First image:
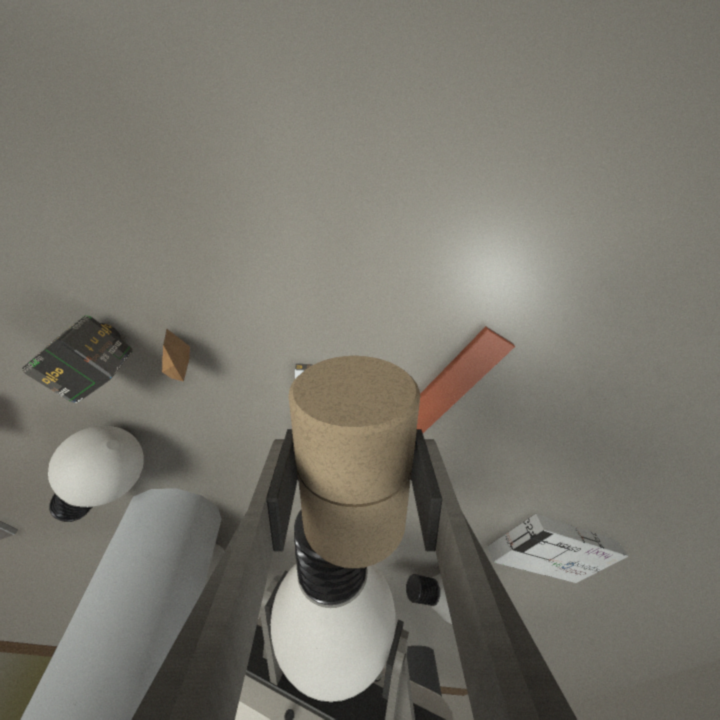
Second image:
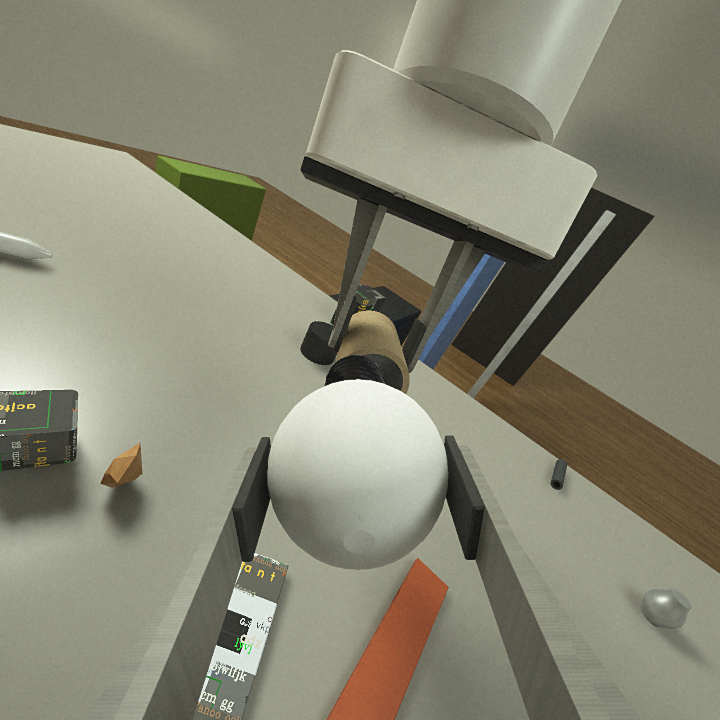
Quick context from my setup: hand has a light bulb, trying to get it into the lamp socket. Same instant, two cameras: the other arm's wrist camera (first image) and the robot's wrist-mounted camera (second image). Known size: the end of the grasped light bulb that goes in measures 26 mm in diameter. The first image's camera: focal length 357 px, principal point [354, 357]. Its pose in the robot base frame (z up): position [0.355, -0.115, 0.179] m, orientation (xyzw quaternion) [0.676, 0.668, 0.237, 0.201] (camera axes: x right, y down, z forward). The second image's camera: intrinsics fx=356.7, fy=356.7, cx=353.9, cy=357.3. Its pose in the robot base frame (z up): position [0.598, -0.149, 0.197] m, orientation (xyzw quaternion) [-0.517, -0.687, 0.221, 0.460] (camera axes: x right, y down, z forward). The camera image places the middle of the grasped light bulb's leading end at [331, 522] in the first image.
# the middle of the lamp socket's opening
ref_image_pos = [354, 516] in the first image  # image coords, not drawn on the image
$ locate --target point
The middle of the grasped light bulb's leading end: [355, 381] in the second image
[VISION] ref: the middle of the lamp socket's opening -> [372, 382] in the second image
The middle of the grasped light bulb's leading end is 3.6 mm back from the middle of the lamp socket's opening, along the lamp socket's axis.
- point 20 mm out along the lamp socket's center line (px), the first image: [354, 552]
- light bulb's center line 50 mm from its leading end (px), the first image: [333, 607]
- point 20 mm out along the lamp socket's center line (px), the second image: [374, 406]
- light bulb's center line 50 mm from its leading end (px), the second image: [357, 453]
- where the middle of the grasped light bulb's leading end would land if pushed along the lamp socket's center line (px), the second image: [355, 377]
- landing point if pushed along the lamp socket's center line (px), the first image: [331, 515]
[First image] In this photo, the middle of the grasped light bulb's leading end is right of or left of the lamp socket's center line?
left
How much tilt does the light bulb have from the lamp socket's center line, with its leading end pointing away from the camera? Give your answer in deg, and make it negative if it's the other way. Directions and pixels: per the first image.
3
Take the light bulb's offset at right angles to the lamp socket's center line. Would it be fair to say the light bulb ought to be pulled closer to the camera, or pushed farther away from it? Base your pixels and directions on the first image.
pulled
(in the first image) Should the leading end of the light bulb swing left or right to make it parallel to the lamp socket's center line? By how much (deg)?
left, 1°
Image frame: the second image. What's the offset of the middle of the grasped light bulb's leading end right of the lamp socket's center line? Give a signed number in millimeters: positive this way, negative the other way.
-7
